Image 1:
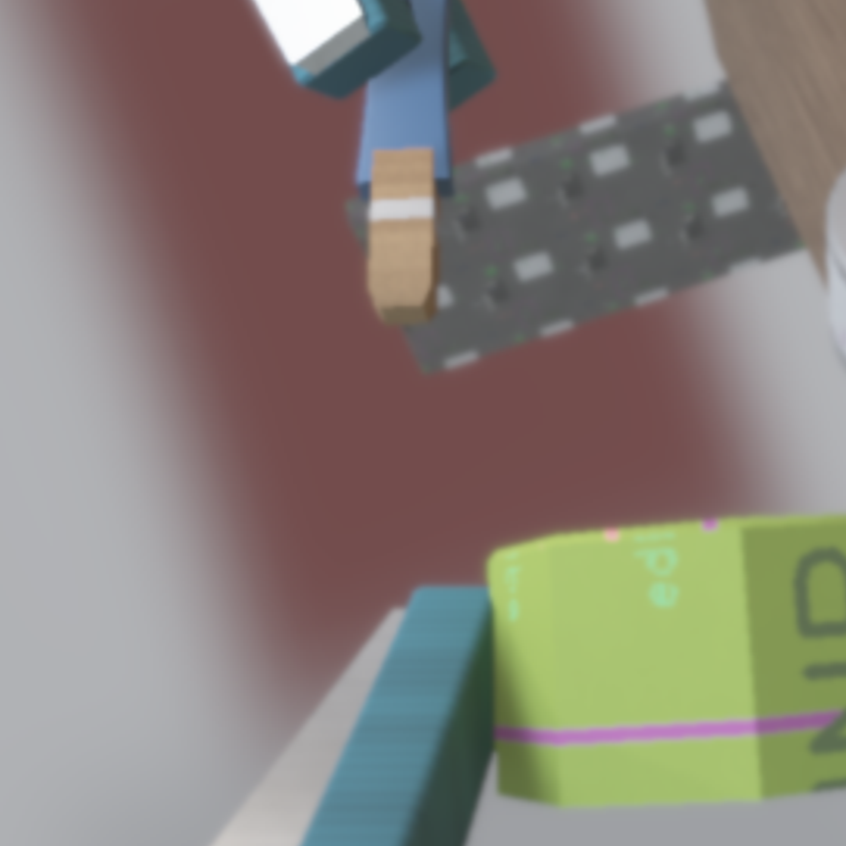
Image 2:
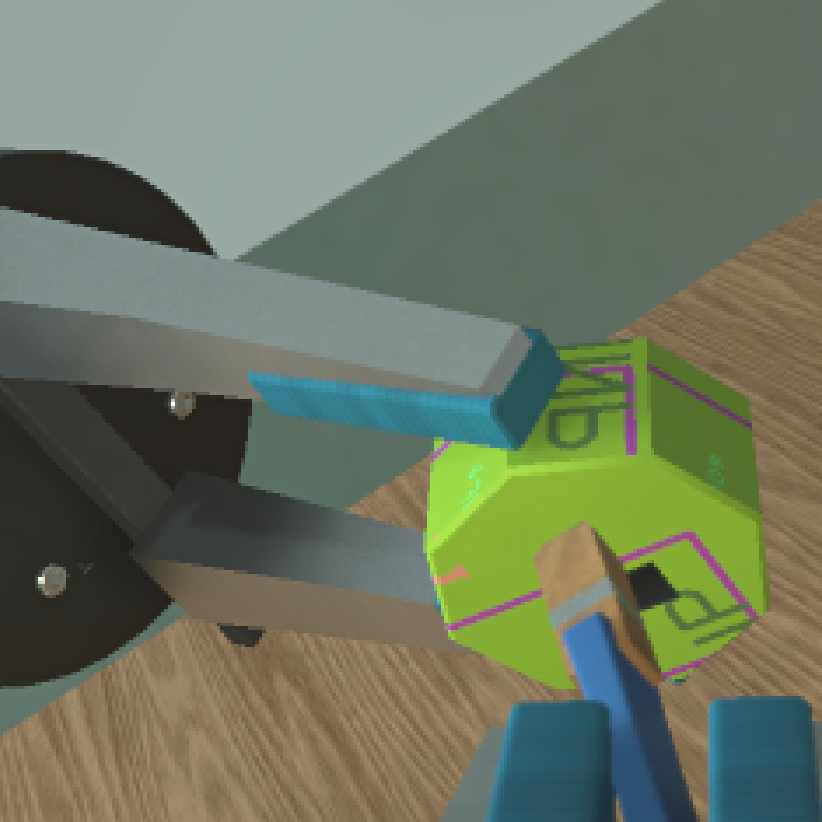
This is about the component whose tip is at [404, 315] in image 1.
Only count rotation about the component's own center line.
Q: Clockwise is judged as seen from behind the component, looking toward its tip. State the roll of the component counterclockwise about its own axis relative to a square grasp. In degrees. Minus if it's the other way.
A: +26

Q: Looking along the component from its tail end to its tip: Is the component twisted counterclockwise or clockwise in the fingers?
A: counterclockwise

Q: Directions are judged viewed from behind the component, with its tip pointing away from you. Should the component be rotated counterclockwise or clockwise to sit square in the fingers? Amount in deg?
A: 26° clockwise

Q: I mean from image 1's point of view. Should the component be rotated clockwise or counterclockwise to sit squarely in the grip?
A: counterclockwise
